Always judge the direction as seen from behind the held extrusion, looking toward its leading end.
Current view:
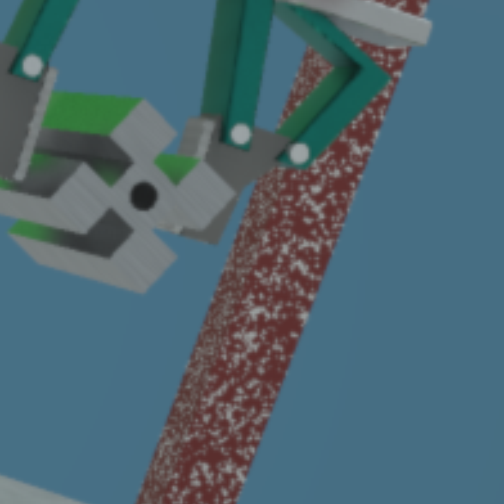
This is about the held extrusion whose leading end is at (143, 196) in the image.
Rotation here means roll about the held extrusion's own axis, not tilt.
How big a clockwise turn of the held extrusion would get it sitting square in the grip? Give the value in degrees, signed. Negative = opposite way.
26.6
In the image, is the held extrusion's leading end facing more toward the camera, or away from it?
Toward
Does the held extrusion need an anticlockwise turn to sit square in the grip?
No
